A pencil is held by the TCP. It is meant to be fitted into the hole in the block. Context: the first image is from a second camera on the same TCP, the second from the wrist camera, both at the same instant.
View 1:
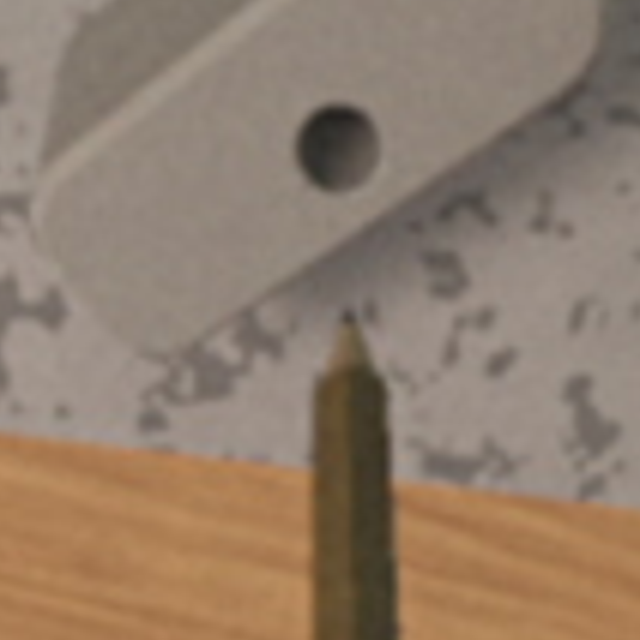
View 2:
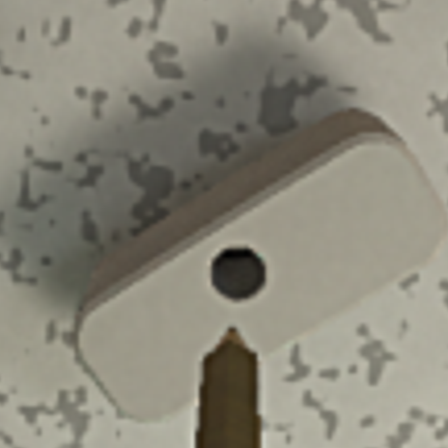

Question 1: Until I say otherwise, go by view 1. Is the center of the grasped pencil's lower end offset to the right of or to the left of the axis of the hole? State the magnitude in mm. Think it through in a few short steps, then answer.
Leading end at [348, 313], hole at [339, 152]
Gap along the axis ≈ 40.3 mm
Pushed straight in, it lands at [350, 152]
Its miss has a component of 10.6 px right
Scale that way ≈ 6.9 px/mm
Offset = 10.6 / 6.9 = 1.5 mm
So: right, 1.5 mm

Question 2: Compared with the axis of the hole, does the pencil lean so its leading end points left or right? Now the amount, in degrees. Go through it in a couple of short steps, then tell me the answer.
Leading end at [348, 313]
50 mm back along its center line: [354, 547]
If it were straight, that would be at [346, 561]
The difference has a component of 7.8 px right
At about 8.62 px/mm, that's 7.8 / 8.62 = 0.9 mm
Its back end leans asin(0.9 / 50) = 1° that way, so its leading end points left
So: left, 1°

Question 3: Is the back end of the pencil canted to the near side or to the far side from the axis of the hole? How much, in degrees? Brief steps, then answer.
If it were straight, the pencil would be seen about 31° from end-on
It's seen about 29° from end-on
Its back end leans 31 - 29 = 2° to the near side, so its leading end points to the far side
So: near side, 2°
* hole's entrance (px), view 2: [237, 273]
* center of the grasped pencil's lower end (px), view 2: [232, 328]
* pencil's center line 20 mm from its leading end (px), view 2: [231, 367]
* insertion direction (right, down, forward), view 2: [0.00, -0.47, 0.89]
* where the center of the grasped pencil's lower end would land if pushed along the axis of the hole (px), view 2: [230, 273]
